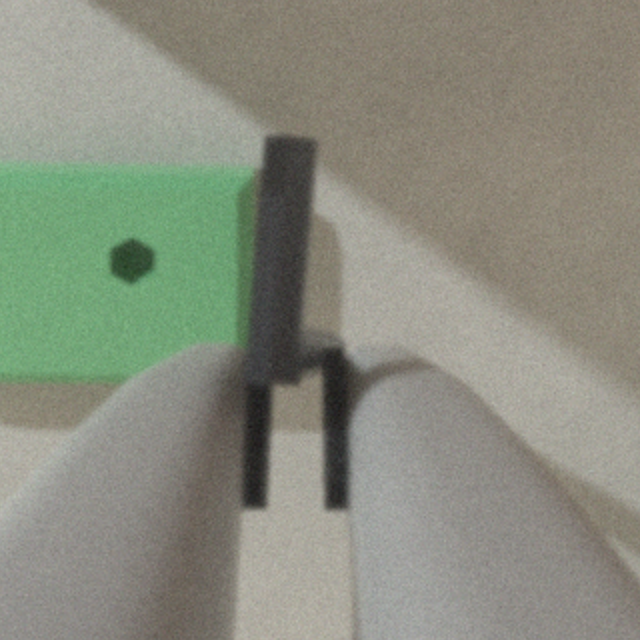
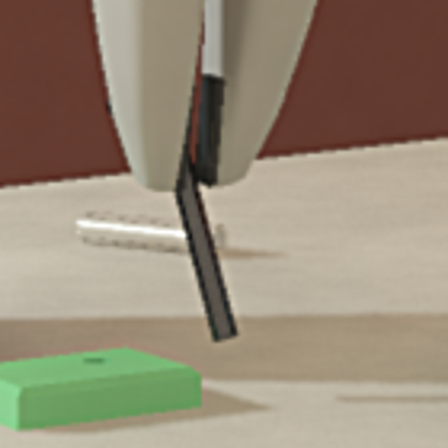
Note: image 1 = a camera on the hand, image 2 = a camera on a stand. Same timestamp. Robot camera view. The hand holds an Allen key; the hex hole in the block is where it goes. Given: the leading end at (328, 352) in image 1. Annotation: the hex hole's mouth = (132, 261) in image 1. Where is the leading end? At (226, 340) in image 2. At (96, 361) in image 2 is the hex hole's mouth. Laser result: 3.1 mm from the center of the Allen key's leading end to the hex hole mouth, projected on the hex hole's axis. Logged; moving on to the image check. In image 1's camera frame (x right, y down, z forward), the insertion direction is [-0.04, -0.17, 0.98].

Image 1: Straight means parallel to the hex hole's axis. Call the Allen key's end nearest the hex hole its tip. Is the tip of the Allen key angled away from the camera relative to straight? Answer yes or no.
yes
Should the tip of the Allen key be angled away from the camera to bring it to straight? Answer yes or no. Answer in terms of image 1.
no
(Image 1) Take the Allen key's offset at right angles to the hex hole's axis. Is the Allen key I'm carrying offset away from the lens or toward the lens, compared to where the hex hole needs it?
It's offset away from the lens.
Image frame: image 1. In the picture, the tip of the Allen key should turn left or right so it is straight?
left
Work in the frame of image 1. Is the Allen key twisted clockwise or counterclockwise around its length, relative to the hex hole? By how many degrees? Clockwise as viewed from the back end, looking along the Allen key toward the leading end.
Clockwise, 3°
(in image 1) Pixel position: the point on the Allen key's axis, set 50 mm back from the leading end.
(270, 353)
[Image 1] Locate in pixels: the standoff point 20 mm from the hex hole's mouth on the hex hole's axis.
(108, 313)
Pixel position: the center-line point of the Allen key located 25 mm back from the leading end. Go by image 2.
(191, 206)
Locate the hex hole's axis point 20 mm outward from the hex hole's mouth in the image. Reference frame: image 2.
(96, 252)
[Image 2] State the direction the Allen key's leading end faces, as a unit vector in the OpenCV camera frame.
[0.25, 0.97, -0.04]
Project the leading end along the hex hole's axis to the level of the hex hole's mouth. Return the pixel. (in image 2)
(226, 357)
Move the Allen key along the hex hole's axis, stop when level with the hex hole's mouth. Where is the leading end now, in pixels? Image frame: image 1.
(327, 343)
